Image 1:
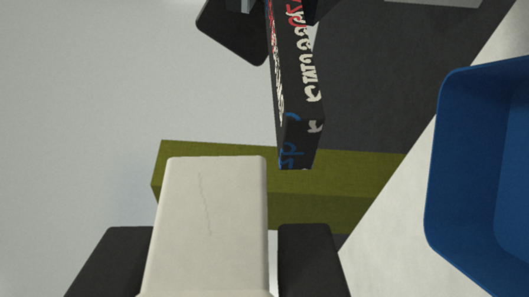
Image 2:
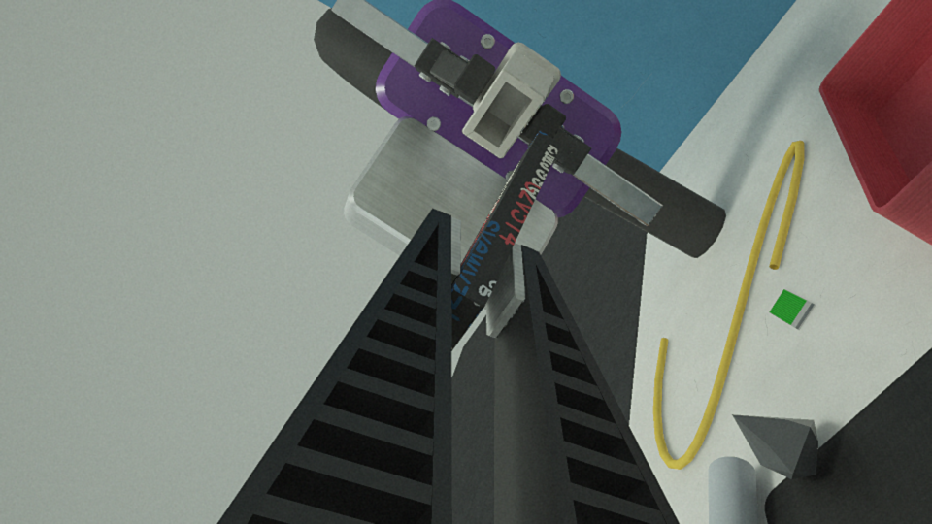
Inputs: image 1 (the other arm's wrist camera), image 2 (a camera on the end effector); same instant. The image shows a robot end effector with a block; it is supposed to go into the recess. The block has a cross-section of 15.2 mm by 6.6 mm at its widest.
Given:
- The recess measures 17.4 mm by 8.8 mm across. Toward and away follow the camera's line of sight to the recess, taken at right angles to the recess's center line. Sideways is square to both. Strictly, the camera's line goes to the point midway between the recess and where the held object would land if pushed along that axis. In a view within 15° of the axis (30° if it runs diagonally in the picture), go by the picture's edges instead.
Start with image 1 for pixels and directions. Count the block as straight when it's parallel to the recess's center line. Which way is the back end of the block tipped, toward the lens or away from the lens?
Toward the lens
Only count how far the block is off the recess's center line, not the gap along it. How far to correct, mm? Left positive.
13.6 mm
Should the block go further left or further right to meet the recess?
left
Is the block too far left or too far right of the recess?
right
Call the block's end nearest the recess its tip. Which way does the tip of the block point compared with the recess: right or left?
Right
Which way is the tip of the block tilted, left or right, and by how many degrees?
Right, 2 degrees
